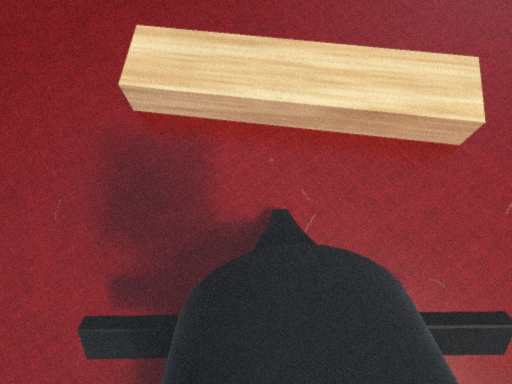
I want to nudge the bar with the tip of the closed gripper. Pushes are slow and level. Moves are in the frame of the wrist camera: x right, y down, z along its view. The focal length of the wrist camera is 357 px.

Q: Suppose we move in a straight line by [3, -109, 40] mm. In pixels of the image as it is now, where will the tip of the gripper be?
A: [281, 18]

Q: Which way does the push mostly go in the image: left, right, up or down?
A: up

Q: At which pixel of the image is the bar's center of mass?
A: [298, 84]

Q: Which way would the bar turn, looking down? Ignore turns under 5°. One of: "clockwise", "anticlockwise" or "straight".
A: clockwise
